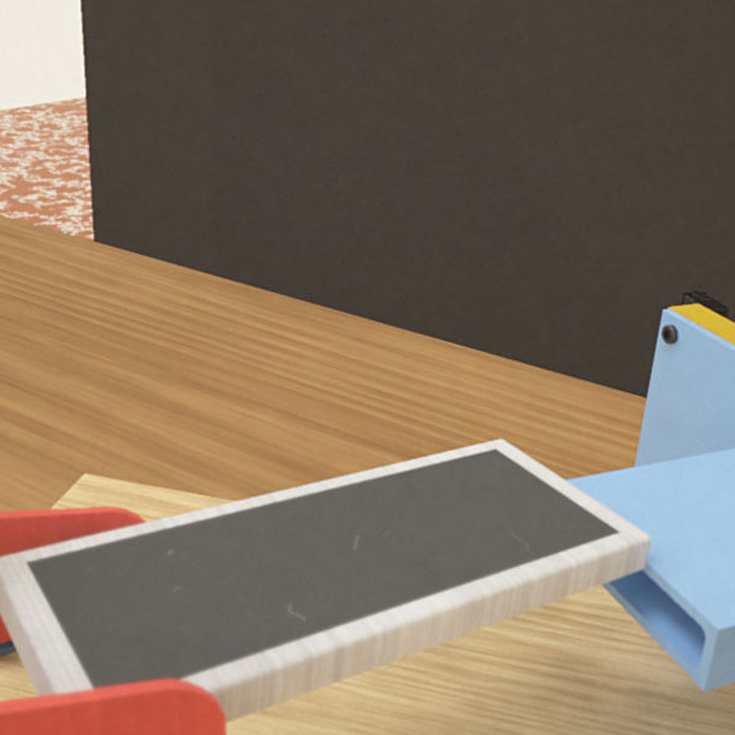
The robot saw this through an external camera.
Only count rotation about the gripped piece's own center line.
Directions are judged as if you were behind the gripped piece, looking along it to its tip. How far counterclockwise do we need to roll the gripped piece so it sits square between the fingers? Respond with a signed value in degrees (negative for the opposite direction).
4
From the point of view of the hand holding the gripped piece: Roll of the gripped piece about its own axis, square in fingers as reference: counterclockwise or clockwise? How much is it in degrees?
Clockwise, 4°
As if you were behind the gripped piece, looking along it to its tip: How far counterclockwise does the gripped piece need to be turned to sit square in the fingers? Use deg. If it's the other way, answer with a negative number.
4
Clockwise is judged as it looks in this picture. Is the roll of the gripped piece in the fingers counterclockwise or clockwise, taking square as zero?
Clockwise
